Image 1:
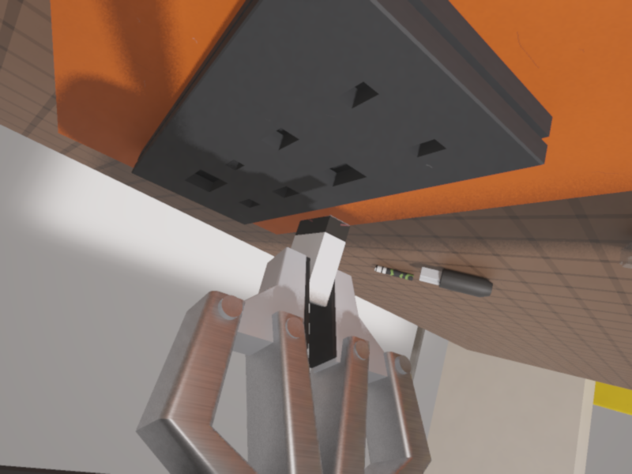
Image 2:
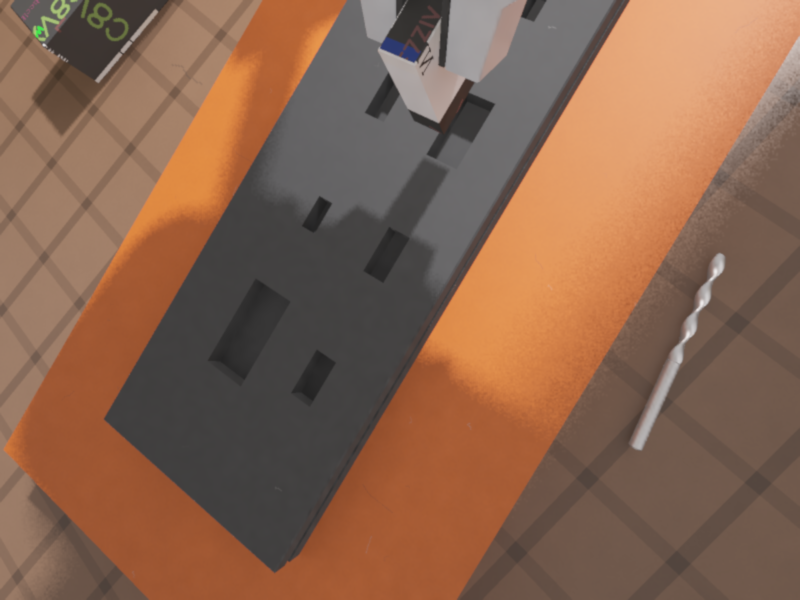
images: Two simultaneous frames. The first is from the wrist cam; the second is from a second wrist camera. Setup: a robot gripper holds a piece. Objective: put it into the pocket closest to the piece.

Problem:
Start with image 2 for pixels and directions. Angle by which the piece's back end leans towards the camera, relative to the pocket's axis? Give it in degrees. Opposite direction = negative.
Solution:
0
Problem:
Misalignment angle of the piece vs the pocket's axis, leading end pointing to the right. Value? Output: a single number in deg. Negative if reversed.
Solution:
0
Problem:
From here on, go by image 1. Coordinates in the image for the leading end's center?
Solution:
(324, 222)
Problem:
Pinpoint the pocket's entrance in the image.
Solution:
(338, 175)
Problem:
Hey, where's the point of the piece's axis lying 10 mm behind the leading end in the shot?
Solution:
(313, 255)
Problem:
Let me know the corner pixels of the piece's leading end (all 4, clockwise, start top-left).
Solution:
(300, 220), (330, 214), (350, 225), (318, 229)
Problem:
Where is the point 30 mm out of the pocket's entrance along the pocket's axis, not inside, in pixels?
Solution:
(307, 272)
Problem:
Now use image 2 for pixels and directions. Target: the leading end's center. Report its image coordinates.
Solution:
(449, 93)
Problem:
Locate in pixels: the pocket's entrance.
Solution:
(460, 129)
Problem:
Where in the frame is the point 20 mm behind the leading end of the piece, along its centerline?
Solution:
(426, 24)
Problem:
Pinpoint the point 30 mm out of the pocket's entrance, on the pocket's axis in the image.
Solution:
(431, 44)
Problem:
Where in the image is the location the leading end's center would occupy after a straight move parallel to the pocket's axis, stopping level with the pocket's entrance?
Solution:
(461, 129)
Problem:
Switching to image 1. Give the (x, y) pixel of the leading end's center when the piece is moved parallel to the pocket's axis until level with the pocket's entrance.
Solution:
(339, 176)
